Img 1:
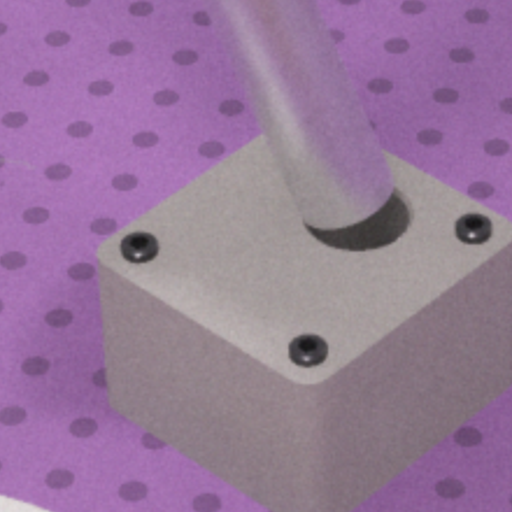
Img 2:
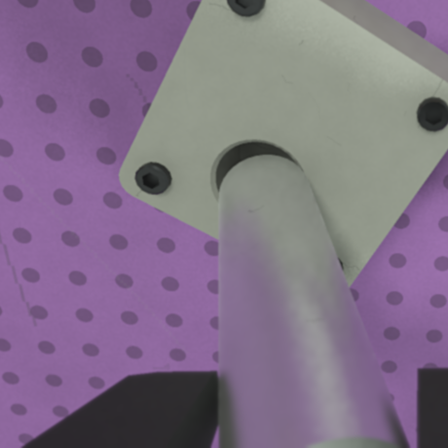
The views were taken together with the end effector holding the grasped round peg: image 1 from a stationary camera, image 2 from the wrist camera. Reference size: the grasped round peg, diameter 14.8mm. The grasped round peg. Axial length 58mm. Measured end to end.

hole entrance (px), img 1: (358, 214)
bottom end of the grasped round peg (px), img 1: (347, 195)
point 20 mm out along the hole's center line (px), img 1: (355, 107)
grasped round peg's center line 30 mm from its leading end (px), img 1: (275, 36)
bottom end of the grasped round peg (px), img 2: (265, 196)
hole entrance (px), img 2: (258, 184)
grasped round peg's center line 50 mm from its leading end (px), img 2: (310, 433)
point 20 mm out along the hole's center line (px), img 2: (218, 245)
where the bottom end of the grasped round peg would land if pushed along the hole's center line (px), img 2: (269, 189)
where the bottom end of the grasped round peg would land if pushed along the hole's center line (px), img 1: (347, 209)
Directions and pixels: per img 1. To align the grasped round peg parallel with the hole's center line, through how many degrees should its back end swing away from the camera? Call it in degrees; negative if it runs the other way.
-3
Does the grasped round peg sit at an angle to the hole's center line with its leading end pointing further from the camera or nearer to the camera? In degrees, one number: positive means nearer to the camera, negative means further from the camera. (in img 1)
3
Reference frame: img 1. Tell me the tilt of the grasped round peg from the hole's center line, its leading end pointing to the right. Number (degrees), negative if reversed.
19
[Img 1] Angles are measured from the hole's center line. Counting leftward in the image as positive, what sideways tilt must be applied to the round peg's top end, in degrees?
-19°
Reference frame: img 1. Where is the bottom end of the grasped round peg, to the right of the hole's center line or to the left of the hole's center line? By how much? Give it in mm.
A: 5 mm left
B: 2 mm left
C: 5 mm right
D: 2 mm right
B
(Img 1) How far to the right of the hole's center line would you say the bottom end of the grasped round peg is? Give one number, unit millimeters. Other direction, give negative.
-2
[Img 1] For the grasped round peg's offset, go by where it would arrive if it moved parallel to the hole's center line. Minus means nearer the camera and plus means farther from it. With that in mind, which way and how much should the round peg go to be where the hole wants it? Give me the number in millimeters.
-1 mm
